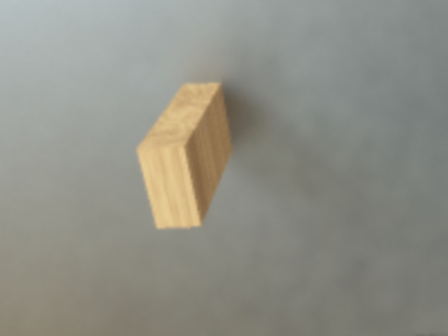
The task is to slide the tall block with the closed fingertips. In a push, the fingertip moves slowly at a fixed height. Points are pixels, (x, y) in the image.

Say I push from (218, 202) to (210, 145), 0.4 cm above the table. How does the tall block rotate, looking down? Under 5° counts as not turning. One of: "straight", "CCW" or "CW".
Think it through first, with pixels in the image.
In the image, it goes mostly up.
The center of mass is at (191, 149). Projected to the push's height, it's at (206, 122).
The push's line passes through the center of mass.
Pushing up, through the center of mass, slides it with almost no turn.
Answer: straight
